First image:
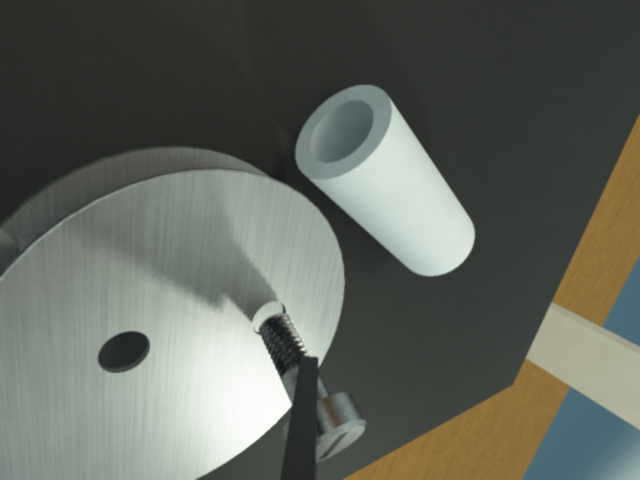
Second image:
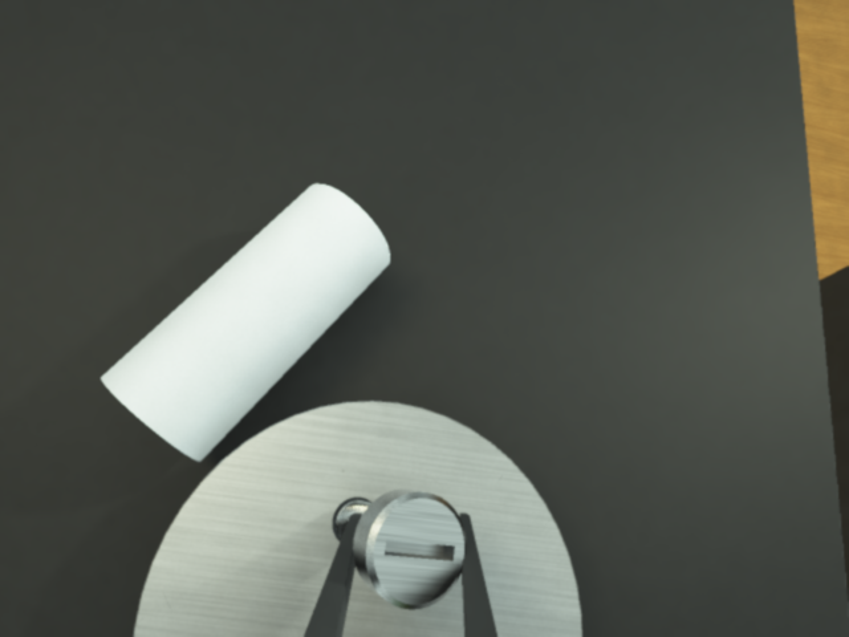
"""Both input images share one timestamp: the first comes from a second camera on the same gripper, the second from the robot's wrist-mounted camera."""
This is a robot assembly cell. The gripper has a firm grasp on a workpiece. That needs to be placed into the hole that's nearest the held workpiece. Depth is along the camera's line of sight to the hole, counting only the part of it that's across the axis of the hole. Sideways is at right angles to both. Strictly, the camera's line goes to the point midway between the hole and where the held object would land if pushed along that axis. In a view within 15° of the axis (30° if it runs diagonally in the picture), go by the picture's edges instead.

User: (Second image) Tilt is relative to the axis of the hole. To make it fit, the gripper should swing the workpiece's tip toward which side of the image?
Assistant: Right
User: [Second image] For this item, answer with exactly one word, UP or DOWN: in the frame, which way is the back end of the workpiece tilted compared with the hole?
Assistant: DOWN
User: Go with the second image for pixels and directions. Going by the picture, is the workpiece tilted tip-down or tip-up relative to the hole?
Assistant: tip-up
